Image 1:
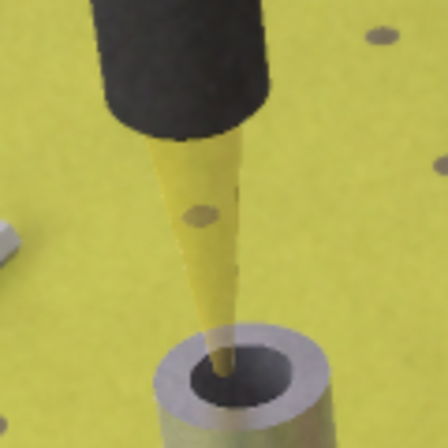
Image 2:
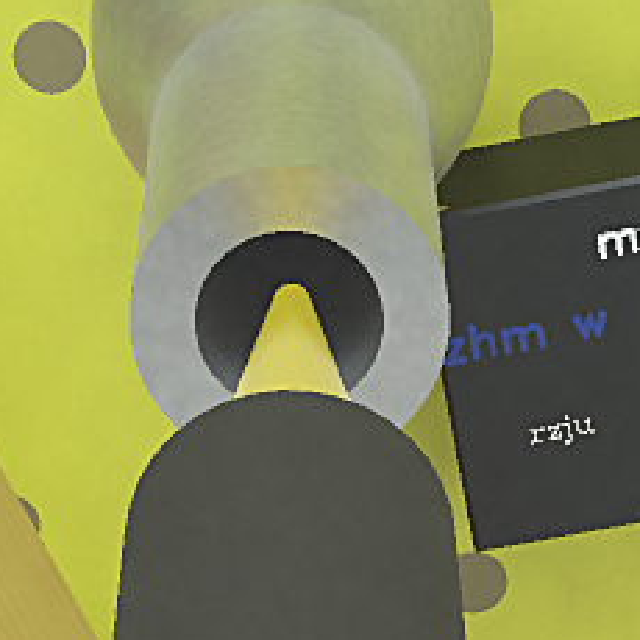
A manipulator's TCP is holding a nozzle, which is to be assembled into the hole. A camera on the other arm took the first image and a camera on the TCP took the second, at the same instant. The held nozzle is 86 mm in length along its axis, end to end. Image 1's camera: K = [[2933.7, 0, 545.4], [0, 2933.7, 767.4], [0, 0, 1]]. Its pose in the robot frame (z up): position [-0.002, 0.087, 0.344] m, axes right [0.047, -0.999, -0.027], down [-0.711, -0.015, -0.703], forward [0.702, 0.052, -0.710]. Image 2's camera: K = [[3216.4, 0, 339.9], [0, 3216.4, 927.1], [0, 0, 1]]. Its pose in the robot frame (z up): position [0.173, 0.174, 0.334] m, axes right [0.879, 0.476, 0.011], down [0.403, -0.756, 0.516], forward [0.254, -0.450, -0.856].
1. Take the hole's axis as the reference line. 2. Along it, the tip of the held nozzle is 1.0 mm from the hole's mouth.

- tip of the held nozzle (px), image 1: (224, 370)
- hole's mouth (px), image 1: (241, 376)
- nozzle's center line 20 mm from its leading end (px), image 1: (198, 172)
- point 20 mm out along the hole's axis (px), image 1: (217, 179)
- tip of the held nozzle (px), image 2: (291, 300)
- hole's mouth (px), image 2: (289, 322)
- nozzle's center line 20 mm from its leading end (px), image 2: (290, 469)
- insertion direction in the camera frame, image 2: [-0.01, -0.52, 0.86]
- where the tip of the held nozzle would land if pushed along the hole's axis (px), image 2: (291, 293)
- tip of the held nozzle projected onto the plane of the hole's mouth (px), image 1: (225, 380)
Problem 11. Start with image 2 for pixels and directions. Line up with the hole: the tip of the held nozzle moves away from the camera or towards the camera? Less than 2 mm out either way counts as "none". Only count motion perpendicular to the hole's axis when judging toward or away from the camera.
none
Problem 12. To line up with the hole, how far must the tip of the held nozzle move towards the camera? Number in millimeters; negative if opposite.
-1
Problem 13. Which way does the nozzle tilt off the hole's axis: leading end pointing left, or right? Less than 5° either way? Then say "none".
none
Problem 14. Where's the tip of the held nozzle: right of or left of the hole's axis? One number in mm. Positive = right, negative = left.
0
